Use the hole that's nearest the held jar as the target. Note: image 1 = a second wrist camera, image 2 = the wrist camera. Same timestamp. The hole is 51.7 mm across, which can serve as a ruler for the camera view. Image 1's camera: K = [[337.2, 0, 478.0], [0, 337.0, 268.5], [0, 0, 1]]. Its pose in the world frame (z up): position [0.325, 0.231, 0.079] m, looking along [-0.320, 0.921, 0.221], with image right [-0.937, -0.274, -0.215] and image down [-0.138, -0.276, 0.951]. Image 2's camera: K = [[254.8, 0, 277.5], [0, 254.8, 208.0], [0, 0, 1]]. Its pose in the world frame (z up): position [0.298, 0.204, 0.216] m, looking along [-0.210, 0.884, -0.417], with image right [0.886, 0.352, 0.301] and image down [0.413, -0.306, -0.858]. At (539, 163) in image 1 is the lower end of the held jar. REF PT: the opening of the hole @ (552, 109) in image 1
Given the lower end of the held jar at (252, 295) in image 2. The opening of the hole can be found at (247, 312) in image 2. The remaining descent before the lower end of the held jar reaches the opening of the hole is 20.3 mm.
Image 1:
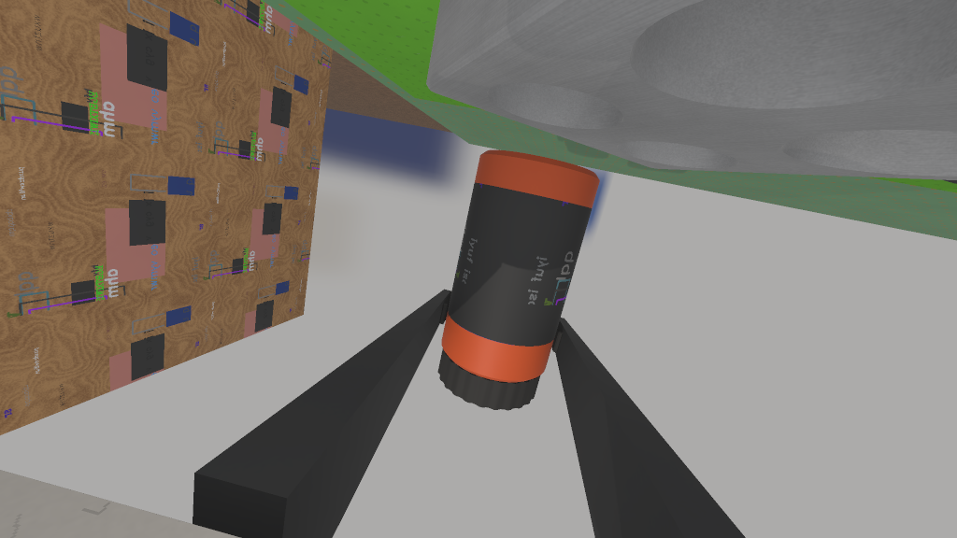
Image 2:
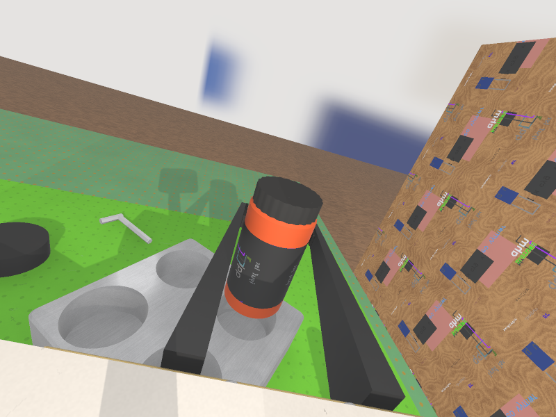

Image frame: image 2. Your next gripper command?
It's lined up and straight, so slide it straight in.
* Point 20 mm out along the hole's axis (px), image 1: (539, 162)
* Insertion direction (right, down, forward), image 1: [0.22, -0.95, -0.22]
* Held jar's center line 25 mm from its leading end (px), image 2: (261, 272)
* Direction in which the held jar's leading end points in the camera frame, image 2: [-0.30, 0.86, 0.42]
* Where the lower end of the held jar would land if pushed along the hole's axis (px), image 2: (246, 312)
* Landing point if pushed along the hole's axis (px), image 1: (553, 108)
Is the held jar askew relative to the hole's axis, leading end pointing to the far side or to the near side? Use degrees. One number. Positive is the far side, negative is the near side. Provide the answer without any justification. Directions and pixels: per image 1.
0
